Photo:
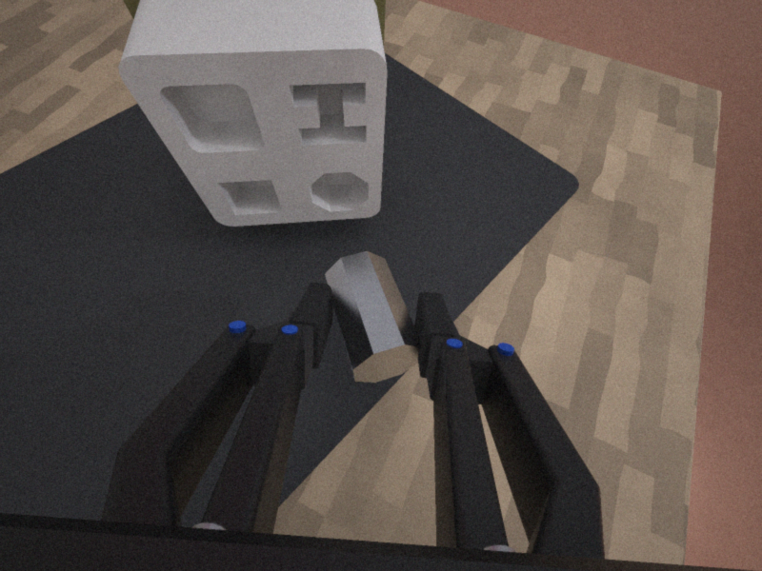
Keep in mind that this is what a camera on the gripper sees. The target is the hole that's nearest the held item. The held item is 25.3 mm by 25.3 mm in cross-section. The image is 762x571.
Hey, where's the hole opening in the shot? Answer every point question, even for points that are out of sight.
(339, 193)
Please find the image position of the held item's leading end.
(356, 274)
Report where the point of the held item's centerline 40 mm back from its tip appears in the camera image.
(386, 359)
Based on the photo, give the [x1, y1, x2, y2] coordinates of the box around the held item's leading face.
[325, 252, 385, 293]
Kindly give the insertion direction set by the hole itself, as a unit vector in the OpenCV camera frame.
[-0.10, -0.90, 0.42]
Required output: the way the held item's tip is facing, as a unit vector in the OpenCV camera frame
[-0.31, -0.77, 0.56]
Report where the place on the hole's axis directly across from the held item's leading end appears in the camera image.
(345, 277)
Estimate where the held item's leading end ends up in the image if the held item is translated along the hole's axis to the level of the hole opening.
(349, 188)
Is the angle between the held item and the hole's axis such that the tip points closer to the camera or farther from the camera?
Farther
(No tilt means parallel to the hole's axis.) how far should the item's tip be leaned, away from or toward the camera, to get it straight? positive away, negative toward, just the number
-11°
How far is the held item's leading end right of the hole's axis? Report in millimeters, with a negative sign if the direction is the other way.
4.6
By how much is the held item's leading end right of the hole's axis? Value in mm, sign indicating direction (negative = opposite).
4.6
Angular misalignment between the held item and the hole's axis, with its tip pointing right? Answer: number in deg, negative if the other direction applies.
-12
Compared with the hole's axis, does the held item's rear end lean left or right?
Right
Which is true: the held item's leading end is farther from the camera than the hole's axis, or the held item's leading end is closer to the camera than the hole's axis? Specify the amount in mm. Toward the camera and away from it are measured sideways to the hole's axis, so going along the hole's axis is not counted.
Closer, 2.8 mm
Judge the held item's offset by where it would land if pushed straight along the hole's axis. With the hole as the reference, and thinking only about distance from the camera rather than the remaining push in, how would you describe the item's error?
Closer to the camera than the target
